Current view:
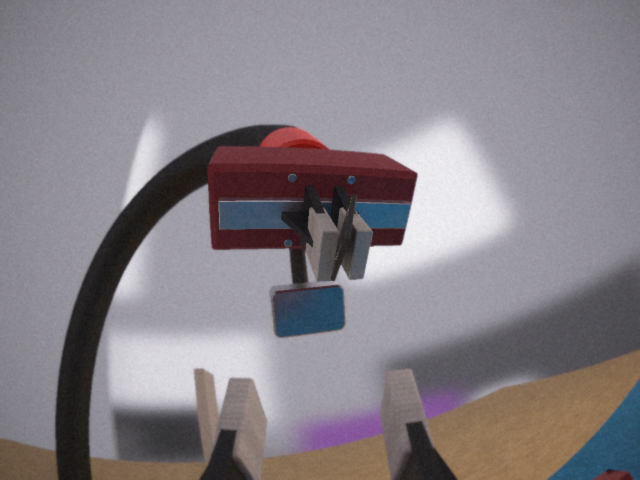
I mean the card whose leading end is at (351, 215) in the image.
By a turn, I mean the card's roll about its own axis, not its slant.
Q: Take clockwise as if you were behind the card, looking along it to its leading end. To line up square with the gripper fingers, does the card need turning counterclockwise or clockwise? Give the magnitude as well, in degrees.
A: Clockwise, 20°
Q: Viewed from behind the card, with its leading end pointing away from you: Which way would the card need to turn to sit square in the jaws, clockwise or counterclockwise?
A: Clockwise
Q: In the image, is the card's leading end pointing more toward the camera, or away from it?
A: Toward
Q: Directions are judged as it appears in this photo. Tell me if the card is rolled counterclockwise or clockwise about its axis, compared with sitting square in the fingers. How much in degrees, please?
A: Clockwise, 20°
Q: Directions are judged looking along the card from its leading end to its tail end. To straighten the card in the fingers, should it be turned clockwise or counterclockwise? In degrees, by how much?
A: Counterclockwise, 20°
